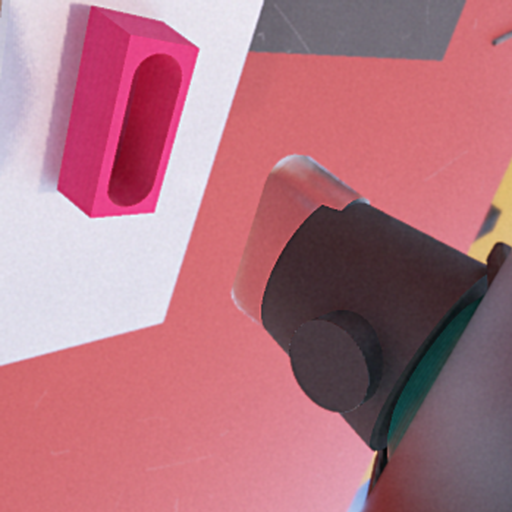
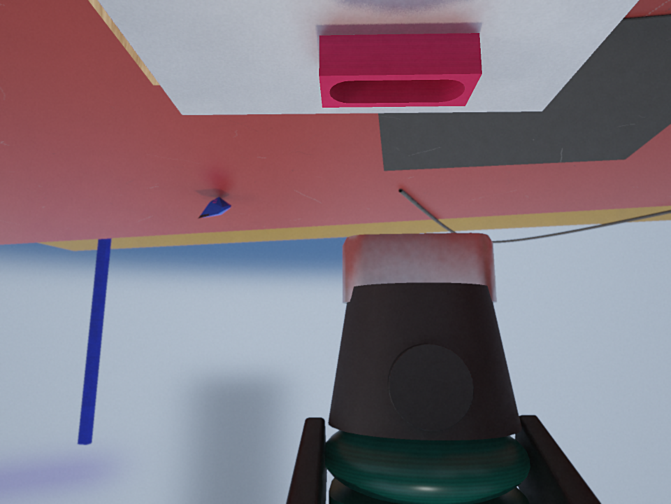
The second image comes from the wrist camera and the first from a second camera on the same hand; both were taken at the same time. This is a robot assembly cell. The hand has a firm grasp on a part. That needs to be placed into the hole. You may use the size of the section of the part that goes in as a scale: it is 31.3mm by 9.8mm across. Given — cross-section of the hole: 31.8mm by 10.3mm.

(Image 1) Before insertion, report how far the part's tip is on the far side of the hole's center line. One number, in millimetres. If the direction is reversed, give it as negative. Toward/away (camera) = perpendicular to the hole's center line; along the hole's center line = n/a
-5
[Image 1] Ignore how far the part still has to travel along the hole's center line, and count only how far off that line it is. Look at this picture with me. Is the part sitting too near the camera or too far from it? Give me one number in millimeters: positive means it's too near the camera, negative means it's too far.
+5 mm
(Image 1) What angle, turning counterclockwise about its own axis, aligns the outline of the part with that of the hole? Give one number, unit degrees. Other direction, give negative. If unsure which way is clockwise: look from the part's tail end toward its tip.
-3.4
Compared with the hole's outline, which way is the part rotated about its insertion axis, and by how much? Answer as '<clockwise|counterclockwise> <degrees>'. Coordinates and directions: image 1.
counterclockwise 3.4
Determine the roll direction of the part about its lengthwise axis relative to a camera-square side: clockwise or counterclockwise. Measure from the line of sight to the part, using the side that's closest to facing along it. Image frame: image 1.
Counterclockwise
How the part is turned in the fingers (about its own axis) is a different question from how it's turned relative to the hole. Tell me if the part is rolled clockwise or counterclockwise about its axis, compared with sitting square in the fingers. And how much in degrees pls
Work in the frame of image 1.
3.4 degrees counterclockwise
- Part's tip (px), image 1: (268, 232)
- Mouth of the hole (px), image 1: (144, 135)
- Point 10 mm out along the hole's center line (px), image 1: (180, 163)
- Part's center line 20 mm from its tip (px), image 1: (355, 301)
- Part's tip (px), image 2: (416, 238)
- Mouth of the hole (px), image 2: (396, 92)
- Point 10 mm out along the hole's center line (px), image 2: (397, 131)
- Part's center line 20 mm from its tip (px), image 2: (419, 334)
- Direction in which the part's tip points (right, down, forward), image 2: [0.00, -0.98, 0.19]
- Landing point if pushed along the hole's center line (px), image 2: (411, 81)
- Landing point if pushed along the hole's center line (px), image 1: (125, 120)
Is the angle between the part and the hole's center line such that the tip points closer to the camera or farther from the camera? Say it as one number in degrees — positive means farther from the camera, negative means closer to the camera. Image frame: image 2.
0.0
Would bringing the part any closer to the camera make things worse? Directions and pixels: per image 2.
Yes
